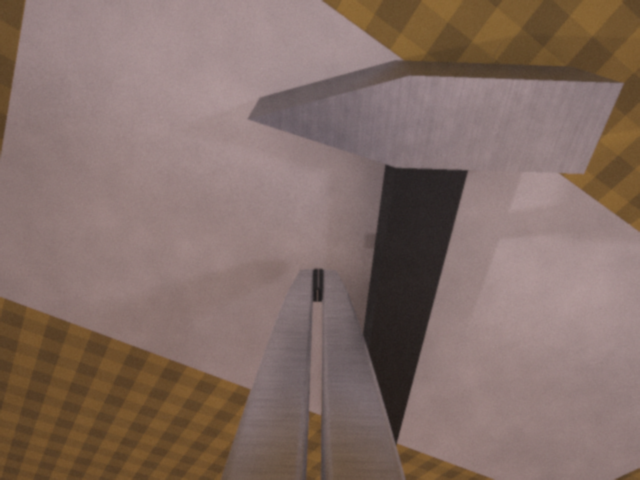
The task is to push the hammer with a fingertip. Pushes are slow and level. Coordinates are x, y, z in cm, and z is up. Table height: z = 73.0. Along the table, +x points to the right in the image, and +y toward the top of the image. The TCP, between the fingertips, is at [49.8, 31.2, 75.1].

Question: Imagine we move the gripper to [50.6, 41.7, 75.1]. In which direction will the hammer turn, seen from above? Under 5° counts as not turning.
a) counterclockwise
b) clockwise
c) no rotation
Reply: b
